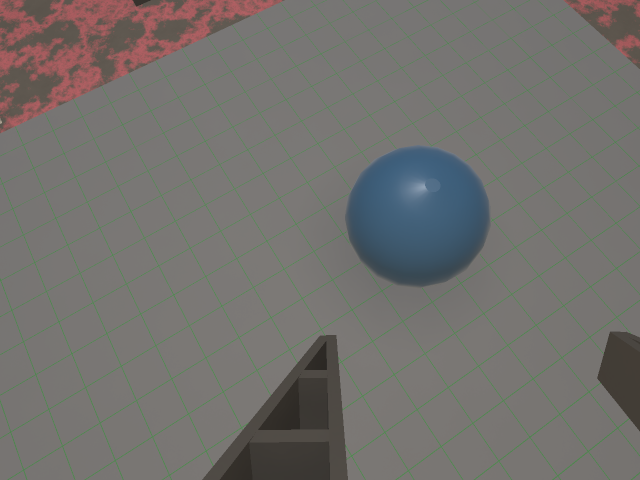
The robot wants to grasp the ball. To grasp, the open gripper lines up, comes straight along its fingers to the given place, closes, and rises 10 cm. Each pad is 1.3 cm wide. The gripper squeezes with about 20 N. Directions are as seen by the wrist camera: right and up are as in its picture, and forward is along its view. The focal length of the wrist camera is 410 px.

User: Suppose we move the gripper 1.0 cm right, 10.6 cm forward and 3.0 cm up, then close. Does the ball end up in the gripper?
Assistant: No

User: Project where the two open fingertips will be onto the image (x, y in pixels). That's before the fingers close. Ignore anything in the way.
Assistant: (348, 234) and (474, 233)

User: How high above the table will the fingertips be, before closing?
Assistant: 4.6 cm

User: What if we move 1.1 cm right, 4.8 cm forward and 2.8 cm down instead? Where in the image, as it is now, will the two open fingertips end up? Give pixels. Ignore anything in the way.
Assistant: (363, 398) and (540, 396)

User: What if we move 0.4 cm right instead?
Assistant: (355, 358) and (622, 355)

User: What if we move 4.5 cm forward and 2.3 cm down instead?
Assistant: (331, 387) and (511, 385)
